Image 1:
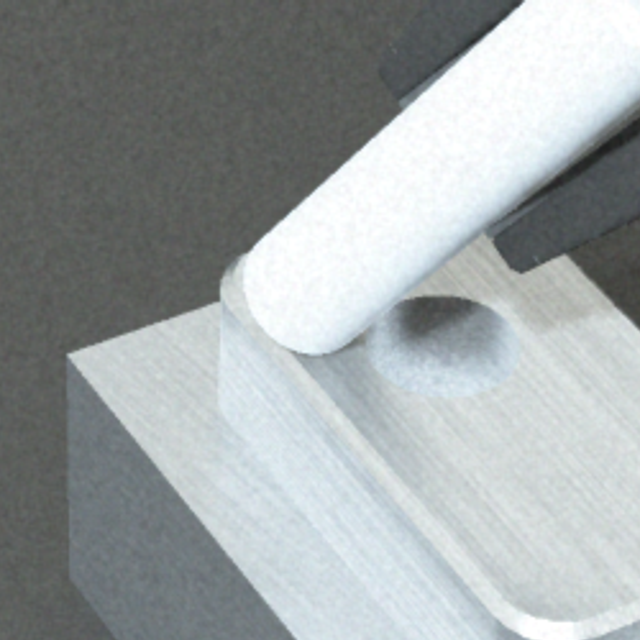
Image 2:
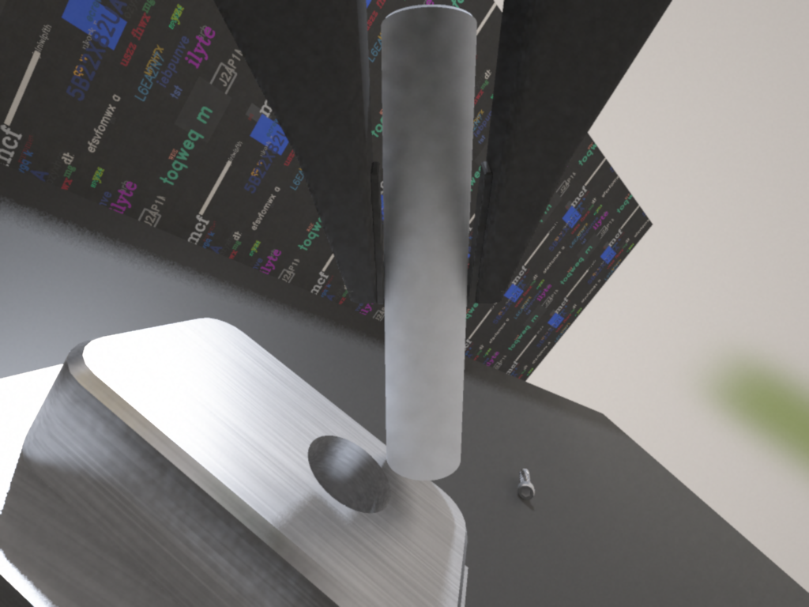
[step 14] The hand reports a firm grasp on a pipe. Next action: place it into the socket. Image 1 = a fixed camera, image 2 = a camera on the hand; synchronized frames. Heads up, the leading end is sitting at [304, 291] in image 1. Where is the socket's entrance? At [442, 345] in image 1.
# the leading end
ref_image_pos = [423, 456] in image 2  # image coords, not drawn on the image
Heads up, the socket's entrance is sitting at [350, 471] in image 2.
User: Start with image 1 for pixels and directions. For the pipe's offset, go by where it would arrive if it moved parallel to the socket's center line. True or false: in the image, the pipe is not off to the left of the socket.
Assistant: False

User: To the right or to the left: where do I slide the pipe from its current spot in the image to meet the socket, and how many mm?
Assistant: To the right, 20.8 mm

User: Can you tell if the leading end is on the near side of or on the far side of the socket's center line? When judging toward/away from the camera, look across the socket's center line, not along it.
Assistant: far side

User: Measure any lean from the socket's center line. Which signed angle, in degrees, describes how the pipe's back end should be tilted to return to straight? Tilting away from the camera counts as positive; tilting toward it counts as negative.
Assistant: +24°

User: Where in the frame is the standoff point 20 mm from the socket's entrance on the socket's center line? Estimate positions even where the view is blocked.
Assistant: [451, 239]

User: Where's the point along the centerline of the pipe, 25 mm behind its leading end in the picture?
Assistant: [381, 225]

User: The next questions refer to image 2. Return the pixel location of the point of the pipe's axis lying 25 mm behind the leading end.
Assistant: [424, 369]

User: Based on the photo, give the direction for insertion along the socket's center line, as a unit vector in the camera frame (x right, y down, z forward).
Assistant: [-0.56, 0.80, 0.20]

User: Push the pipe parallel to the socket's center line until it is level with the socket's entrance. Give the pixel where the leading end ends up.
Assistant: [409, 474]

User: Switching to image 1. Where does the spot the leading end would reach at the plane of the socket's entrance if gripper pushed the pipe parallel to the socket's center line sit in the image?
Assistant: [303, 326]

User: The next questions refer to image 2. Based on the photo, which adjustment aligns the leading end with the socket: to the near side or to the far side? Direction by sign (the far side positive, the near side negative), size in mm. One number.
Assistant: -17.1
